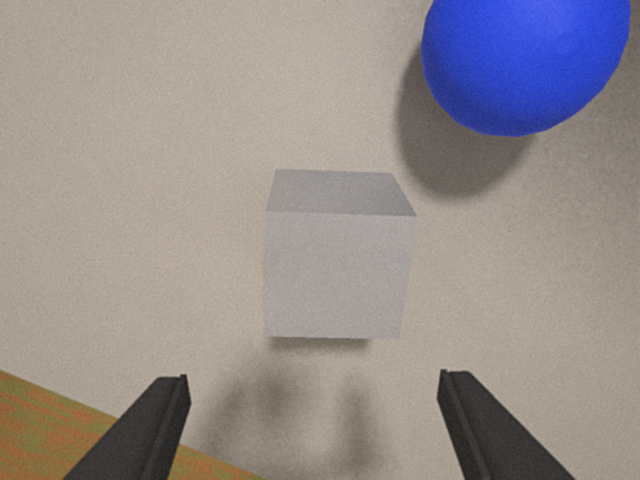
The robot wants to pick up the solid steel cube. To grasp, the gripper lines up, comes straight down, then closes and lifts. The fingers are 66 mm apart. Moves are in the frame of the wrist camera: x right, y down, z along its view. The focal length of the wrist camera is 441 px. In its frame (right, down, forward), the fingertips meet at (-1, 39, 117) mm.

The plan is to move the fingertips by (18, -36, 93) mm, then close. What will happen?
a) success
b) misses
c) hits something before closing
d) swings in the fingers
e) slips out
c
